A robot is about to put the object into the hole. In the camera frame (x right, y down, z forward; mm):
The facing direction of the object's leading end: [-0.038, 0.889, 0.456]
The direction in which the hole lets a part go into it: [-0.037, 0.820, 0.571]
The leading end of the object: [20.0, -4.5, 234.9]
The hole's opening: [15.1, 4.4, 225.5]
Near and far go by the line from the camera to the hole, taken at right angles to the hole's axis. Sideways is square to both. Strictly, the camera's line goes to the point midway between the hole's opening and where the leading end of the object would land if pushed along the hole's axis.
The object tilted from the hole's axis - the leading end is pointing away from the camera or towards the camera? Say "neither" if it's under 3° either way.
towards
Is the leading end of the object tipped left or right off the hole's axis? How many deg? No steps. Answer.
1° right
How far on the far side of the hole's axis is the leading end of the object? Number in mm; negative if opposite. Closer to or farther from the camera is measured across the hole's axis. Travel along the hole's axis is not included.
13.2
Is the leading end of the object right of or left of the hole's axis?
right
